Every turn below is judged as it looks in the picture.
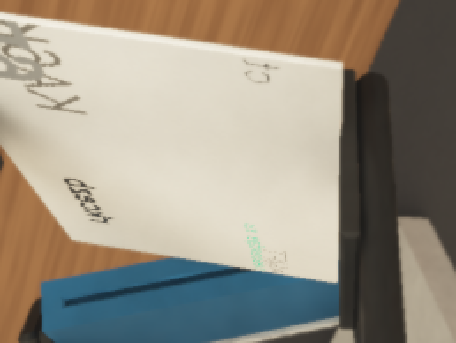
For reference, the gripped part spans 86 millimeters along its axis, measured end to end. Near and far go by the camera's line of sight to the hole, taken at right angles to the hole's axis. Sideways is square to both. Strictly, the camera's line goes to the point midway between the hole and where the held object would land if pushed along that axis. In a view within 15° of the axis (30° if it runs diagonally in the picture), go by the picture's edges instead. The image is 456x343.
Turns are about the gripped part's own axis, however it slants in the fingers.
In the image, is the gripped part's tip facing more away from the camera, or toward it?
Away
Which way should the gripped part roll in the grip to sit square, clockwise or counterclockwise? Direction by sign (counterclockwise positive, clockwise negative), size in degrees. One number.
9.3
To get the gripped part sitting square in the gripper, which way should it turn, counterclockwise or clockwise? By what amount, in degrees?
Counterclockwise, 9.3°
